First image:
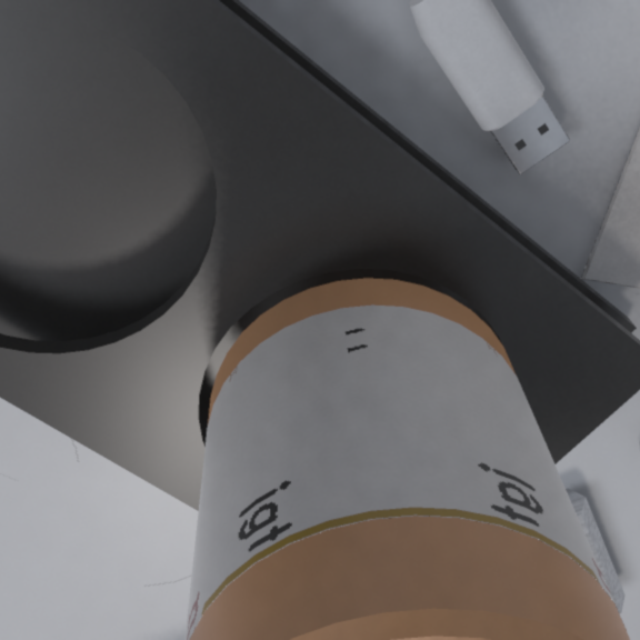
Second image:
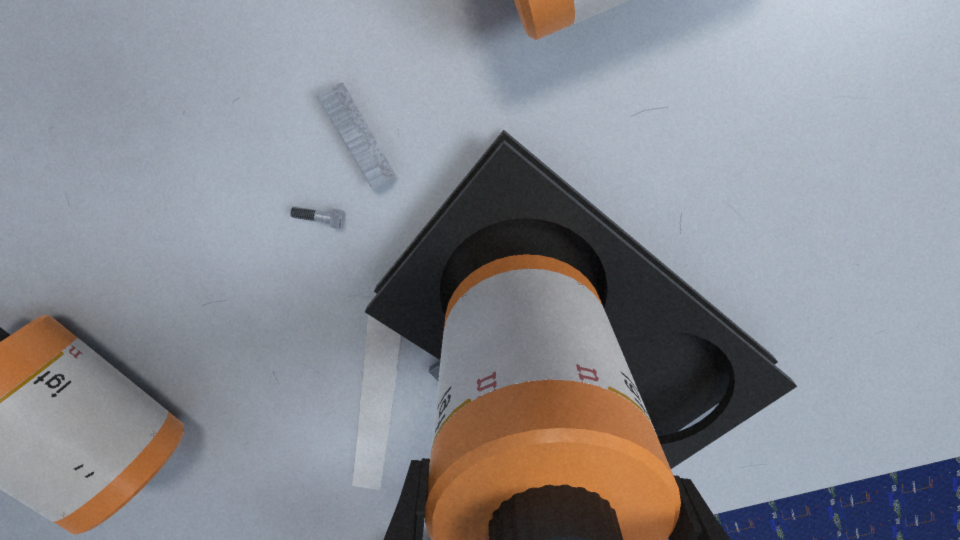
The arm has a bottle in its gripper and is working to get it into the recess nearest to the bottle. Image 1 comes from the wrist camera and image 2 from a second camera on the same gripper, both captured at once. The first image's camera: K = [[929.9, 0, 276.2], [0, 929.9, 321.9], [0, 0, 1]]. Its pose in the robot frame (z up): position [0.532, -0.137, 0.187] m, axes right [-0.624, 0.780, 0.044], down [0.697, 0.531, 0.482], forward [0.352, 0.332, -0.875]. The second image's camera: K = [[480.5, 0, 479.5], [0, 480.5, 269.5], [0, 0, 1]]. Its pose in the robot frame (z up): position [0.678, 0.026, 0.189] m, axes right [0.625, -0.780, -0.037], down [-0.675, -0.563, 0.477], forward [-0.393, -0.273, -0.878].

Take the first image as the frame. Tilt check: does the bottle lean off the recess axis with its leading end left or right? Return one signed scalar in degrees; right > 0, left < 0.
2.2

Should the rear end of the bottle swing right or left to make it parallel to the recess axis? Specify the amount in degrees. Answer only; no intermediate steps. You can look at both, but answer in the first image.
Right, 2.2°

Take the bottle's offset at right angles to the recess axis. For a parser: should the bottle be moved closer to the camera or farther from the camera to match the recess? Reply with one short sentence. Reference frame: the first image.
It should be moved farther from the camera.

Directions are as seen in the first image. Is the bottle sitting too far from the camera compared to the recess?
No

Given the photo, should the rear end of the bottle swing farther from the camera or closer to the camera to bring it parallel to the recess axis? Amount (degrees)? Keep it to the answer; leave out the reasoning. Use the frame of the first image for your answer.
Farther, 0.7°
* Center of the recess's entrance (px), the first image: (356, 411)
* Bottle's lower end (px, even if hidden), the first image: (362, 410)
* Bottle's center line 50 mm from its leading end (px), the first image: (389, 590)
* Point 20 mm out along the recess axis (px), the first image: (368, 468)
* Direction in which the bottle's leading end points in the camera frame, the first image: [0.00, -0.48, 0.88]
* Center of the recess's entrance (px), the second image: (522, 295)
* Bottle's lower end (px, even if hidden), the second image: (523, 321)
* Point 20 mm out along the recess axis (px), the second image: (525, 324)
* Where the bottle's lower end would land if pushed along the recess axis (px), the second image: (522, 309)
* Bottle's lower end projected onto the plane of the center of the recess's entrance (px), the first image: (357, 386)

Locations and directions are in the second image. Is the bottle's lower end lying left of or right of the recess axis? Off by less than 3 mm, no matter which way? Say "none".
none

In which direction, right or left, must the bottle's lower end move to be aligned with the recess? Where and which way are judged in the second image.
Right
